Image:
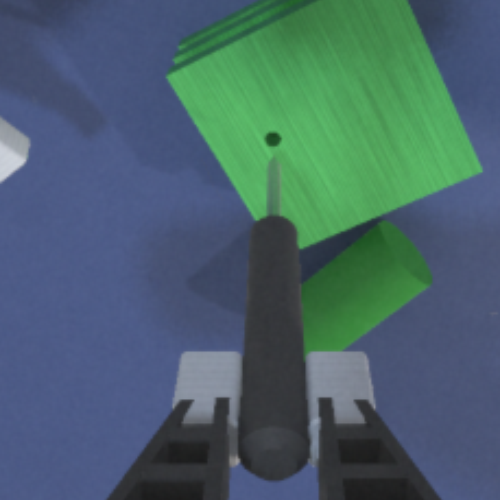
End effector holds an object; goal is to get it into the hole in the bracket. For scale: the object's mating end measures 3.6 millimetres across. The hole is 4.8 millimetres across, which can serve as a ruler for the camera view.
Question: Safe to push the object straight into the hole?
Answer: Yes. It's lined up and straight, so slide it straight in.
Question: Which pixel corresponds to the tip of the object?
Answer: (273, 157)
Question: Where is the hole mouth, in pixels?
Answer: (272, 139)
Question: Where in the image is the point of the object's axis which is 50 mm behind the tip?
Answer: (273, 269)
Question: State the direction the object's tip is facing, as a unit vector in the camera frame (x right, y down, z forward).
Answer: [0.00, -0.42, 0.91]
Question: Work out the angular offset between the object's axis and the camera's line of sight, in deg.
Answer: 27 deg
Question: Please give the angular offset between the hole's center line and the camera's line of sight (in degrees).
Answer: 26 deg
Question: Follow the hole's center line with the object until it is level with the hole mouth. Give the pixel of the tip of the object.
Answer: (274, 139)
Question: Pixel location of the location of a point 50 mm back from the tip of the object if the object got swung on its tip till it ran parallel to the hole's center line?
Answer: (272, 271)
